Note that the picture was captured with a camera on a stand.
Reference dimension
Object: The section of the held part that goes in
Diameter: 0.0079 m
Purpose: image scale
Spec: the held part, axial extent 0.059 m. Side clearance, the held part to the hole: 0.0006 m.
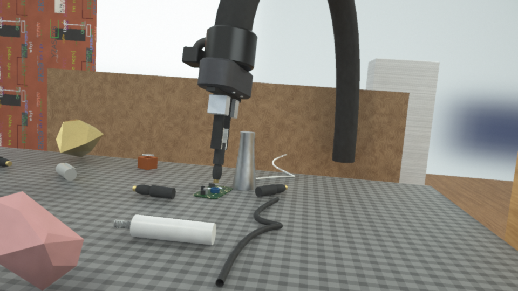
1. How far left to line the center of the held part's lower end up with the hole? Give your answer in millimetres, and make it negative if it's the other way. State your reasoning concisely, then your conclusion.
Lower end at (215, 182), hole at (215, 188)
Gap along the axis ≈ 8.8 mm
Pushed straight in, it lands at (215, 188)
Its miss has a component of 0.5 px right
Scale that way ≈ 0.69 px/mm
Offset = 0.5 / 0.69 = 0.7 mm
Answer: 0.7
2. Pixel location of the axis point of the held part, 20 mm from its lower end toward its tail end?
(217, 169)
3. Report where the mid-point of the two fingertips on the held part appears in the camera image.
(218, 149)
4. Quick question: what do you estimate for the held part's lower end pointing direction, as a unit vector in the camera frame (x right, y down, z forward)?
[-0.11, 0.99, -0.02]
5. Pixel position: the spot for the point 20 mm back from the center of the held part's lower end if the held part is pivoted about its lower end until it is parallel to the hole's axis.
(216, 169)
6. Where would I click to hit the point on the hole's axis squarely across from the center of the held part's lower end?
(215, 182)
